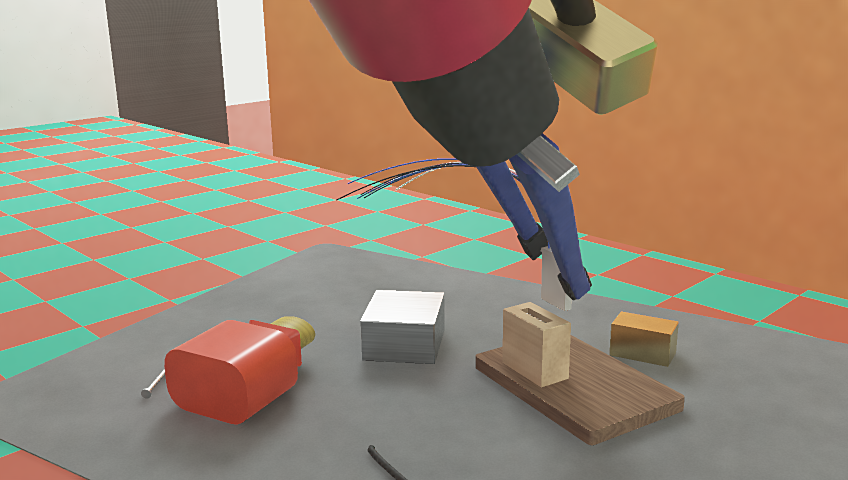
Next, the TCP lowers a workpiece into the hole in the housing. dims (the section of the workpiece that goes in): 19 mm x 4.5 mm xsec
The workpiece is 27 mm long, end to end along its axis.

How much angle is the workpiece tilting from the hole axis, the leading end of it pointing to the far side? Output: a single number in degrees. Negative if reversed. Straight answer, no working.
0
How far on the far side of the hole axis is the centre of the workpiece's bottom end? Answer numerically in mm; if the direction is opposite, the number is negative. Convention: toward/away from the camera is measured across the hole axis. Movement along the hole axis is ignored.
6.1
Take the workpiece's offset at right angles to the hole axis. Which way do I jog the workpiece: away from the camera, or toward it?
toward
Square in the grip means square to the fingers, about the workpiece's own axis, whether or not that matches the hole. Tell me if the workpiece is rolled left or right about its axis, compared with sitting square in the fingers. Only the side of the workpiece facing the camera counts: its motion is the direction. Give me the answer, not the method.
Left
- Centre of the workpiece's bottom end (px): (555,304)
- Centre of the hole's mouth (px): (536,315)
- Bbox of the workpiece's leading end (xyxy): [540, 297, 571, 311]
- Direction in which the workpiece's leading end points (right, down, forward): [0.01, 0.95, 0.30]
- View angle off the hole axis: 67°
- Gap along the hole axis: 3.8 mm
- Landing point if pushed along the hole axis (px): (555,311)
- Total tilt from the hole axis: 0°
